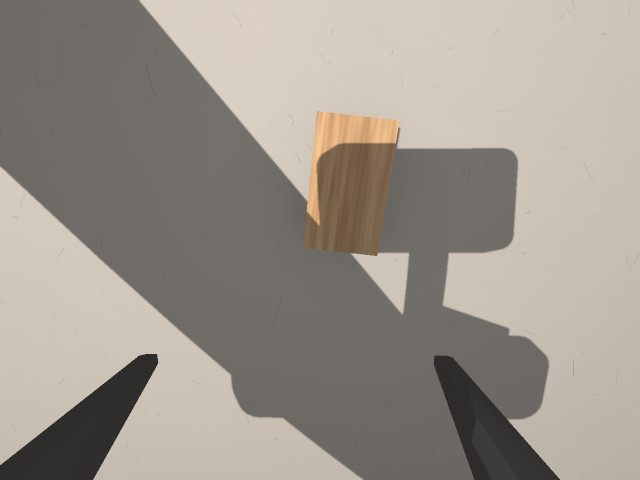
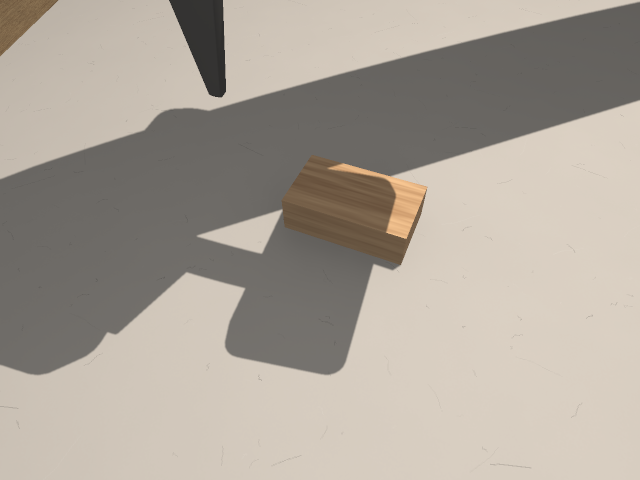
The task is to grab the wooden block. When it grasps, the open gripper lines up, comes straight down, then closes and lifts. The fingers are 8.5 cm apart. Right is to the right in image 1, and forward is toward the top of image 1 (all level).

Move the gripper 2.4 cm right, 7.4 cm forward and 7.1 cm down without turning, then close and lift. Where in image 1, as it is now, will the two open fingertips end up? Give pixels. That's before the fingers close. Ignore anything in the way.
(262, 114) and (460, 112)

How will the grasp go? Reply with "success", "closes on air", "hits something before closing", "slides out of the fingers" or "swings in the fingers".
slides out of the fingers

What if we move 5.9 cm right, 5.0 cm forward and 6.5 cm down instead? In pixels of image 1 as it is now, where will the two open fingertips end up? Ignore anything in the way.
(343, 172) and (542, 171)

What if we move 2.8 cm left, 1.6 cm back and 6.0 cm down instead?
(156, 315) and (336, 315)
